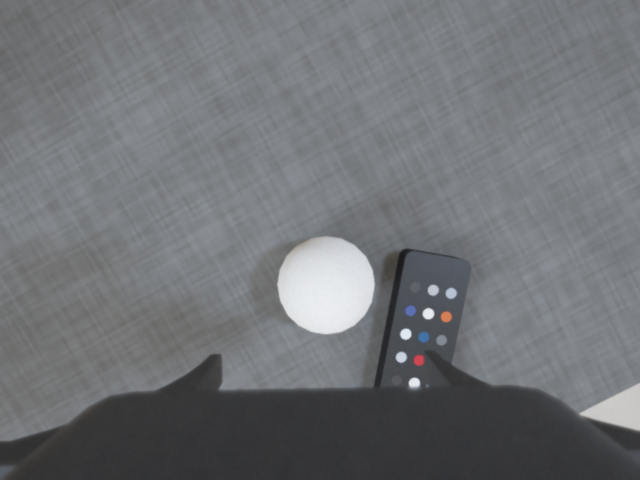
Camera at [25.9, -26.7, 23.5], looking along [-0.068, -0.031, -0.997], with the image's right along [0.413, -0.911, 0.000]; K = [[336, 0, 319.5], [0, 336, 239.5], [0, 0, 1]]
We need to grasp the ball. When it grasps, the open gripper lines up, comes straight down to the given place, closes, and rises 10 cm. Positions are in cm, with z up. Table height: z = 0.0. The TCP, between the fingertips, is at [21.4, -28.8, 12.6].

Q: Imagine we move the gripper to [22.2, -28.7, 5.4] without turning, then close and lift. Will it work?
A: No.

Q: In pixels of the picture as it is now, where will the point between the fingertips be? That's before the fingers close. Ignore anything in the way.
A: [325, 293]
